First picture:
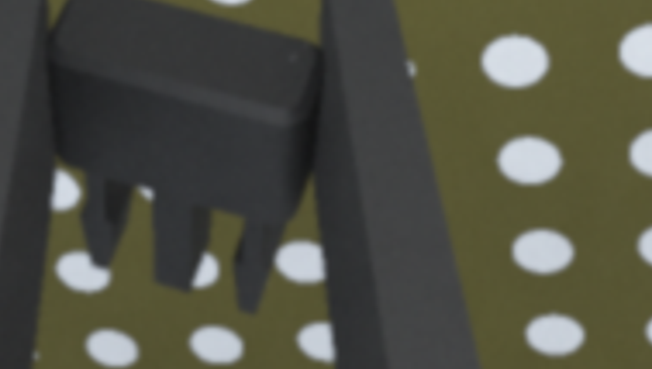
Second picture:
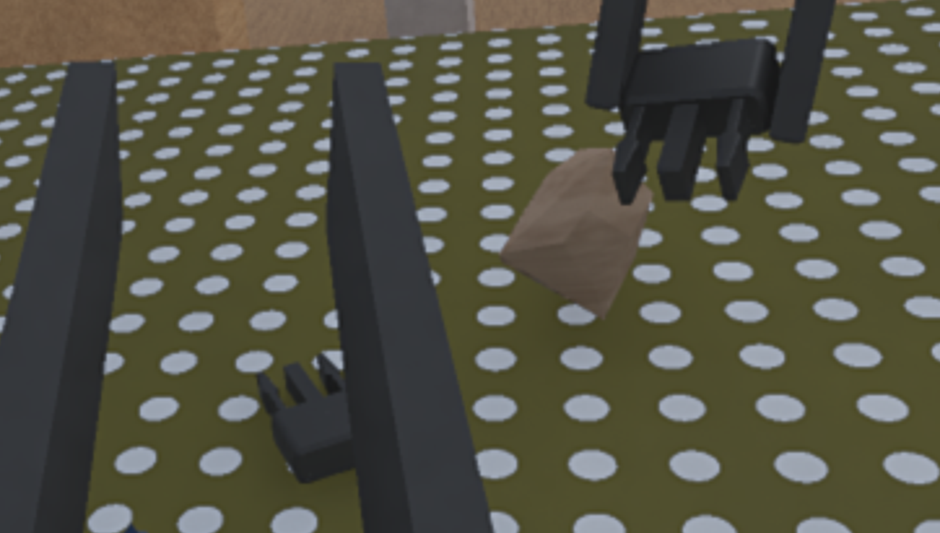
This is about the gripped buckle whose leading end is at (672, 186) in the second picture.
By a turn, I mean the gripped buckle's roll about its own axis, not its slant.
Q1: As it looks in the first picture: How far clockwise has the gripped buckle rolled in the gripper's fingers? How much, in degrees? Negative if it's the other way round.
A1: 19
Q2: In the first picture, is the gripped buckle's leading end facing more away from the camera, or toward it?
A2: away
